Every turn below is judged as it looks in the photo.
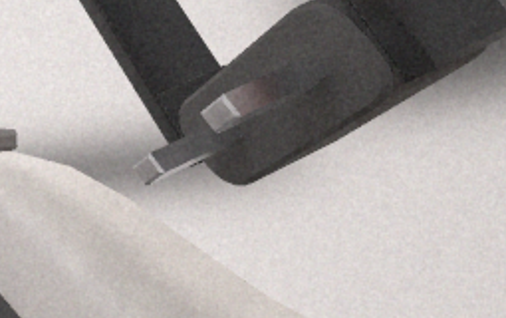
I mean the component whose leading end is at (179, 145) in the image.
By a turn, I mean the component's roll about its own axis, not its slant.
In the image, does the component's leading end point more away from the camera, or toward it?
Toward
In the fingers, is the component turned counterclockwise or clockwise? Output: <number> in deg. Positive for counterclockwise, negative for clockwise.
+9
